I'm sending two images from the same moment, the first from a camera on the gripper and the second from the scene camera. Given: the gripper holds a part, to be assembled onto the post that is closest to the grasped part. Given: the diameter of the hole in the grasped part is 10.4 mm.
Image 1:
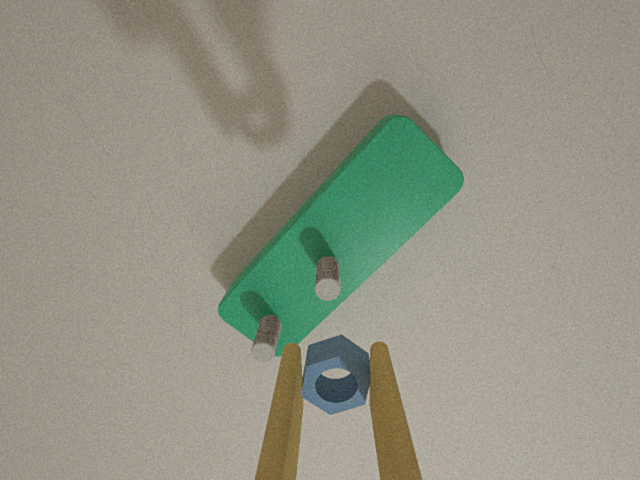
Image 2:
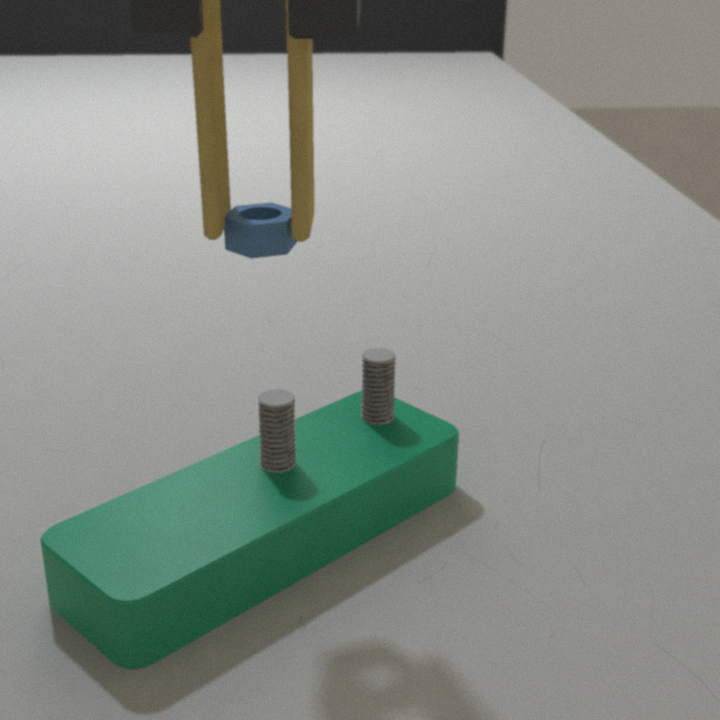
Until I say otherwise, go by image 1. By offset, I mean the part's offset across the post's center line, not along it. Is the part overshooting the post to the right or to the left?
right
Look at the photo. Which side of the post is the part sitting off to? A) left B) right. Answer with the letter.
B
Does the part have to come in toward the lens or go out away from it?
out
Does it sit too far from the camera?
No.
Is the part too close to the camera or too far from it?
Too close
